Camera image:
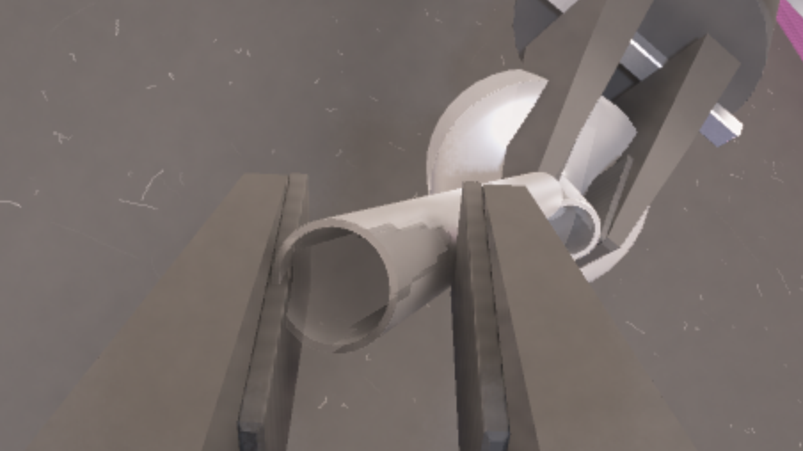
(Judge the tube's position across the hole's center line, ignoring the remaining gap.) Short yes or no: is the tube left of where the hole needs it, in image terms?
Yes

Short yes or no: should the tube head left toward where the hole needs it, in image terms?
No

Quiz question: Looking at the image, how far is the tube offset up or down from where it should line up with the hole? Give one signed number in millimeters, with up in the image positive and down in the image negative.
+9 mm

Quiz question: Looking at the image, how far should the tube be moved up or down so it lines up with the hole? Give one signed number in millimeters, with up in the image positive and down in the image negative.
-9 mm

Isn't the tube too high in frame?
Yes

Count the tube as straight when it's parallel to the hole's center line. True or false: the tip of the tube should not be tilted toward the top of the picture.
False

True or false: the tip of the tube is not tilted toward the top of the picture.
True

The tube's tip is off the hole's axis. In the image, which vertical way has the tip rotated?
Down

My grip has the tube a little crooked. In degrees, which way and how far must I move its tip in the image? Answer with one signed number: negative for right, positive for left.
17.0°

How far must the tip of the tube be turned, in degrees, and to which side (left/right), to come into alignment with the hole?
17.0 degrees, left

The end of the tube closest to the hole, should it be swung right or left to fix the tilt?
It should be swung left.
